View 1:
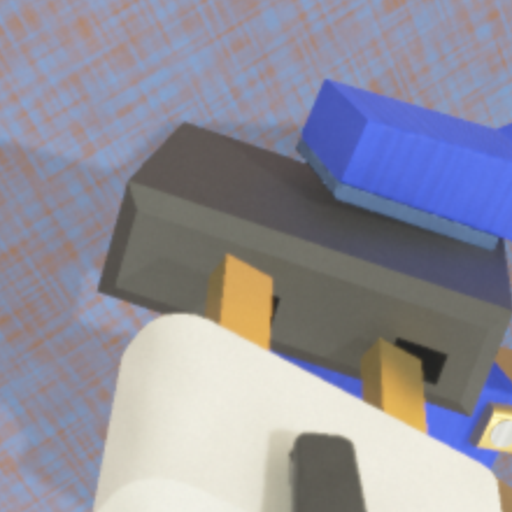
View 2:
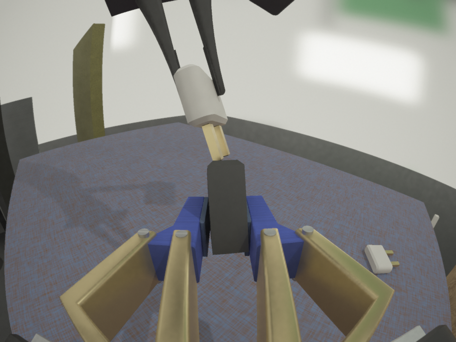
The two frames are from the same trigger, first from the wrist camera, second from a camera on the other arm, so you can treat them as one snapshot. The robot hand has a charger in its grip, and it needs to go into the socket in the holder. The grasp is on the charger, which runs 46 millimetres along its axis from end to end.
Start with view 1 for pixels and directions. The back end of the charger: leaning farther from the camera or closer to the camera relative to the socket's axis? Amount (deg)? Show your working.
Leading end at [317, 317]
10 mm back along its center line: [317, 370]
If it were straight, that would be at [309, 346]
The difference has a component of 23.3 px farther from the camera
At about 8.09 px/mm, that's 23.3 / 8.09 = 2.9 mm
Its back end leans asin(2.9 / 10) = 17° that way, so its leading end points closer to the camera
So: Farther, 17 degrees
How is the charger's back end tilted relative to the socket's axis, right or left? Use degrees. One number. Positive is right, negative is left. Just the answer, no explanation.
9
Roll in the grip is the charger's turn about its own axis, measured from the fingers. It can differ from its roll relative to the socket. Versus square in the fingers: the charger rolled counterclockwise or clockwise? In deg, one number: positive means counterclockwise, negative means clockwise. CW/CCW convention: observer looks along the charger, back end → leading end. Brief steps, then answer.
Across its leading end, its midline runs from [218, 262] to [410, 368]
Square in the fingers, that would run from [201, 298] to [431, 334]
So it's rolled about 24° clockwise
So: -24
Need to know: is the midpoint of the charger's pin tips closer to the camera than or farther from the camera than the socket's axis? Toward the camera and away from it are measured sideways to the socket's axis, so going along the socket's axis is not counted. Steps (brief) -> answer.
View 1: leading end at [317, 317], socket at [333, 333]
View 2: leading end at [222, 158], socket at [218, 165]
Let g be the gap along the axis, d the offset away from view 1's camera, and s the offset to the right in view 1
s ≈ -2.4 mm
In view 1 it looks -1.5 mm out along the axis: 0.35 g + 0.94 d + 0.02 s = -1.5
In view 2 it looks 3.5 mm out along the axis: 0.99 g + 0.02 d + 0.11 s = 3.5
Solving: g = 3.9 mm, d = -3.0 mm
So: Closer
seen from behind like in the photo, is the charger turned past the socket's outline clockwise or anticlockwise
clockwise
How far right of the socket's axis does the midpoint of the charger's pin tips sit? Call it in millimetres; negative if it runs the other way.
-2.4
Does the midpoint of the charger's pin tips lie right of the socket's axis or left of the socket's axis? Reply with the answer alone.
Left
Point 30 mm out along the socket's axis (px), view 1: [310, 433]
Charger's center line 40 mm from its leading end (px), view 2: [200, 87]
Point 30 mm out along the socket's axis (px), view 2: [215, 110]
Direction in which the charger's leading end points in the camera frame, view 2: [0.31, 0.94, 0.13]
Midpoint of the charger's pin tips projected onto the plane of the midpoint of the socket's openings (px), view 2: [223, 165]
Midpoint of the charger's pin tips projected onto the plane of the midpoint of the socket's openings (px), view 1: [320, 306]
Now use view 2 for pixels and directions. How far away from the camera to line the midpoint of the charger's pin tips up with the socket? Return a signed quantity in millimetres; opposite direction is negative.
-2.8
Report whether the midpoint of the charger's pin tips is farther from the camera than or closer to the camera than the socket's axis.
Farther
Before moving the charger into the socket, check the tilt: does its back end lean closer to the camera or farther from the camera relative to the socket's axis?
Closer
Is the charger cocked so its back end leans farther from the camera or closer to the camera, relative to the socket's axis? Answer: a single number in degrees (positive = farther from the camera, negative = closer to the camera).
-12
